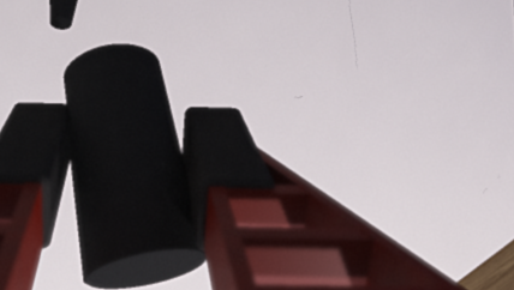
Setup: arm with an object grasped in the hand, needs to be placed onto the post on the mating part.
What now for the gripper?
Tilt the object's back end 10 degrees to the left and 5 degrees away from the viewer, pivoting on its leading end. Shift the object 9.3 mm to the left and 7.5 mm toward the viewer. Then guide it straight on.
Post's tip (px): [60, 23]
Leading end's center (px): [112, 72]
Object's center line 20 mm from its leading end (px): [130, 178]
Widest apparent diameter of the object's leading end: 97 px
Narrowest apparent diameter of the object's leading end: 54 px
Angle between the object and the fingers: 38 degrees
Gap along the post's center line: 4.2 mm
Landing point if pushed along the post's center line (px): [113, 52]
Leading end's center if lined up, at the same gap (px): [58, 44]
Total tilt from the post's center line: 11 degrees
